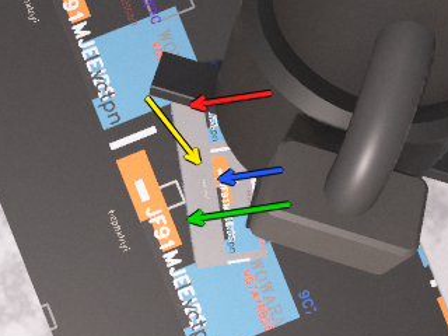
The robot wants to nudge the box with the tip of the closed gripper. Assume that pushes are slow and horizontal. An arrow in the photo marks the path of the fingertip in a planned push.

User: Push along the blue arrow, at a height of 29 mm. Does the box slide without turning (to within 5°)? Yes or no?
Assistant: Yes

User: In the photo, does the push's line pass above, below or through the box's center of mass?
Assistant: Through it

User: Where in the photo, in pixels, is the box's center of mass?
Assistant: (216, 179)

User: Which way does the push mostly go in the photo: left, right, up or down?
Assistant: left
